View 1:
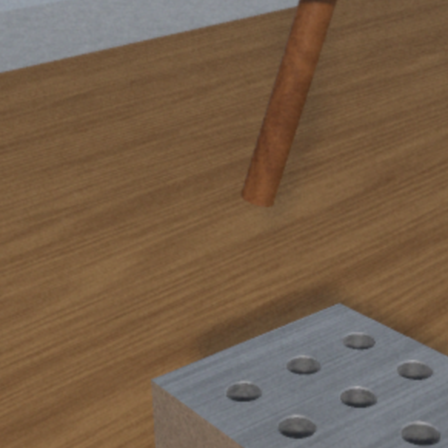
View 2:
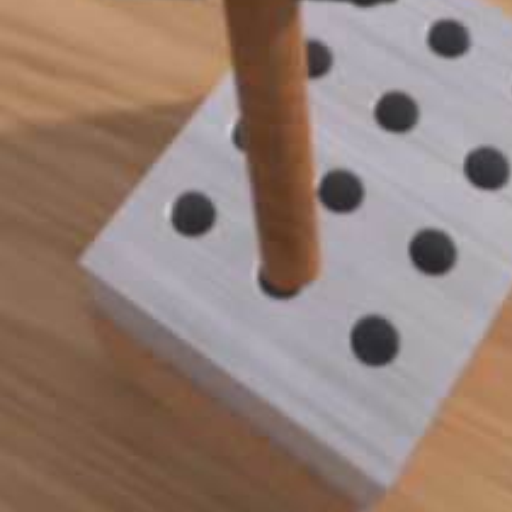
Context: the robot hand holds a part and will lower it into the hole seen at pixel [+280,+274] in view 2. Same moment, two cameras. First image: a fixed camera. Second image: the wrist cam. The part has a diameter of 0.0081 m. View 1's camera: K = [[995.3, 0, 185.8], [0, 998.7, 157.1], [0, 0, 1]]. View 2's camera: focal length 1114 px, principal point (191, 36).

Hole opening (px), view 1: (303, 364)
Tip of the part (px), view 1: (256, 199)
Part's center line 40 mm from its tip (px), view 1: (306, 37)
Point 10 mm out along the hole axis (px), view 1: (303, 328)
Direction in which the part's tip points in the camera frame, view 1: [-0.26, 0.92, 0.30]
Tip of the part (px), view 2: (291, 263)
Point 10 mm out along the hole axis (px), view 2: (282, 257)
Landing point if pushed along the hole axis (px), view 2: (279, 339)
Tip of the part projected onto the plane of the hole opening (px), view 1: (260, 358)
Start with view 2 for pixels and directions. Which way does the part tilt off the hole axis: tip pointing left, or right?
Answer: Right
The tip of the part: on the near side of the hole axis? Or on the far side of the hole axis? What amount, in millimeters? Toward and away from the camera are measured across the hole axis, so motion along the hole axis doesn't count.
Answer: Near side, 10.9 mm
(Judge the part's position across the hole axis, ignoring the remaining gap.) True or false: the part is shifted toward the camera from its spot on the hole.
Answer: True
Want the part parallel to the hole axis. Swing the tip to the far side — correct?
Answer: Yes
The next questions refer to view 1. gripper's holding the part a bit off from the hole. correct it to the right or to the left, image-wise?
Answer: to the right
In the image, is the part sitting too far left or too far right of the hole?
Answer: Left
